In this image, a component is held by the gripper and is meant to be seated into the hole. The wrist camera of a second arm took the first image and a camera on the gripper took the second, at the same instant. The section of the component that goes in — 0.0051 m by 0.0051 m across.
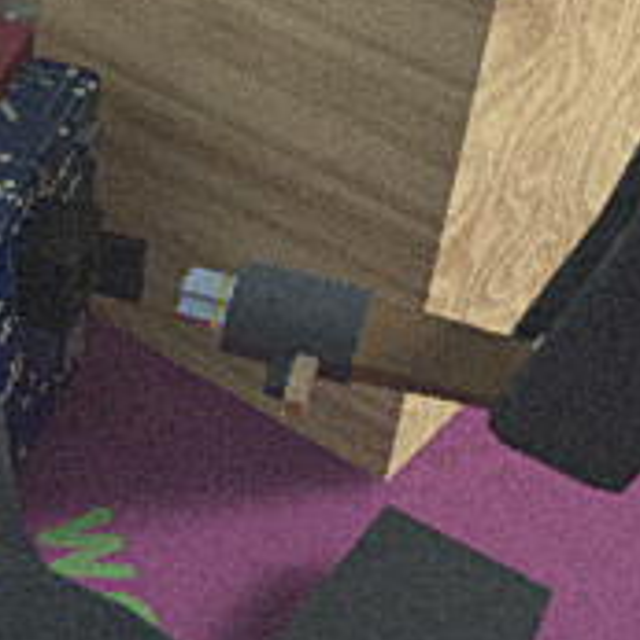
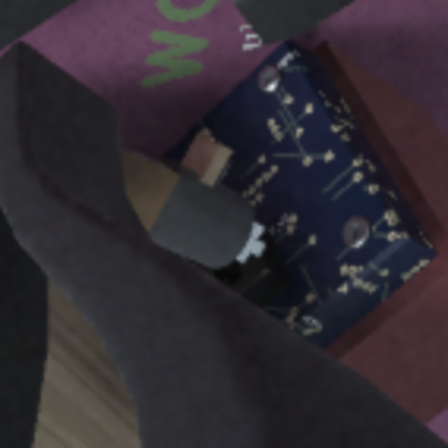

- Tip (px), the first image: (185,292)
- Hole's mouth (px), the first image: (86,273)
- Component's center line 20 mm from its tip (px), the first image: (385,344)
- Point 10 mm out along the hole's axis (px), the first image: (173,296)
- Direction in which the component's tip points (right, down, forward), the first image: [-0.93, -0.26, 0.27]
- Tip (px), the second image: (250,242)
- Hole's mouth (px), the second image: (229,265)
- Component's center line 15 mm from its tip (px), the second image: (169,204)
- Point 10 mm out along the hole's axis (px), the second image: (182,244)
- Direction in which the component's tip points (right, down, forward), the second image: [0.69, 0.40, 0.60]
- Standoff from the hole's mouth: 14 mm
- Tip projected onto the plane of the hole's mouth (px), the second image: (315,273)
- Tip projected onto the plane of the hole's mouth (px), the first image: (52,257)
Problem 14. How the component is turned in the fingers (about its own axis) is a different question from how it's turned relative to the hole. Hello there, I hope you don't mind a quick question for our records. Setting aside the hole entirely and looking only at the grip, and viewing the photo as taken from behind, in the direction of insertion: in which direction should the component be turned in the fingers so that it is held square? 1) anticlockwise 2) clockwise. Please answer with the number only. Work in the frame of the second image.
2
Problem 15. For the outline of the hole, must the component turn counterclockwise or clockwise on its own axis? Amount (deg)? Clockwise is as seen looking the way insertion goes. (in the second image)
Hard to tell from this view: somewhere between 40° clockwise and 12° clockwise. I'd look again from closer, or from another side.
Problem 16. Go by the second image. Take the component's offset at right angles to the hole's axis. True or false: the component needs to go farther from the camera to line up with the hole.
True
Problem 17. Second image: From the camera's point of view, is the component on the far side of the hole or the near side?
The near side
